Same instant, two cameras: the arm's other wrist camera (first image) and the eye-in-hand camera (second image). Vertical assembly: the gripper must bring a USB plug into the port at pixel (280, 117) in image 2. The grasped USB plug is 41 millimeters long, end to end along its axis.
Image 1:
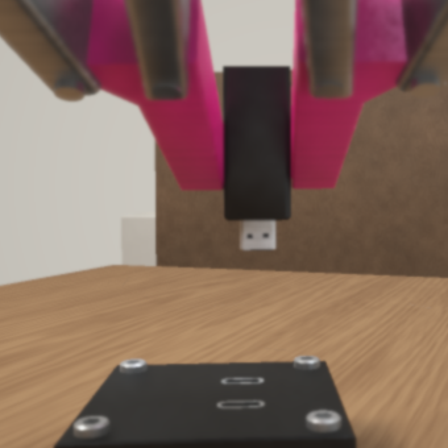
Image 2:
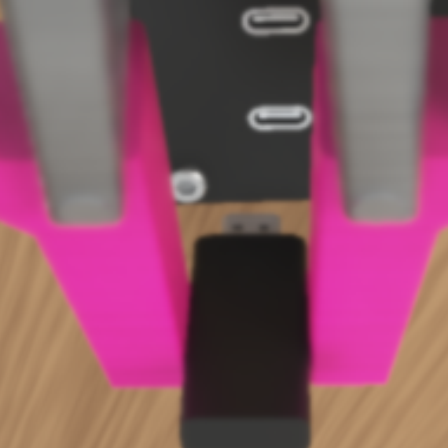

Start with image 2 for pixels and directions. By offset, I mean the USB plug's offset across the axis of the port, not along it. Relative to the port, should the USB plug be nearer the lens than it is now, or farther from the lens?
Farther
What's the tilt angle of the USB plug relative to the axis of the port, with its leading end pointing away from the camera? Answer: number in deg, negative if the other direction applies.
3.2
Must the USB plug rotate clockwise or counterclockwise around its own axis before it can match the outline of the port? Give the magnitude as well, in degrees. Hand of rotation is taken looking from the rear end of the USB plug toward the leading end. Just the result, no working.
Counterclockwise, 1.6°
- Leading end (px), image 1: (258, 249)
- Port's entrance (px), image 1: (242, 380)
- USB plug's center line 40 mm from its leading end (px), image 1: (257, 73)
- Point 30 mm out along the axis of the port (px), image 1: (241, 254)
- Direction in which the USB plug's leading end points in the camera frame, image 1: [0.00, 1.00, 0.05]
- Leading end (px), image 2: (251, 220)
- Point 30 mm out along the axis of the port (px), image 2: (280, 242)
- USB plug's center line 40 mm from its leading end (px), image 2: (245, 429)
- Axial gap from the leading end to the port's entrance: 31.5 mm
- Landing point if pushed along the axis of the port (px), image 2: (253, 89)
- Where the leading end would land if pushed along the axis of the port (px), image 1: (259, 387)
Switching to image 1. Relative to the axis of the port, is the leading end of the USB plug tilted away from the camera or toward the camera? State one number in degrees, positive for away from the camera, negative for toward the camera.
3.2
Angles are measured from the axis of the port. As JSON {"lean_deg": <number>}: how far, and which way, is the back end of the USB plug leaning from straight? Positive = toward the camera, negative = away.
{"lean_deg": 3.2}
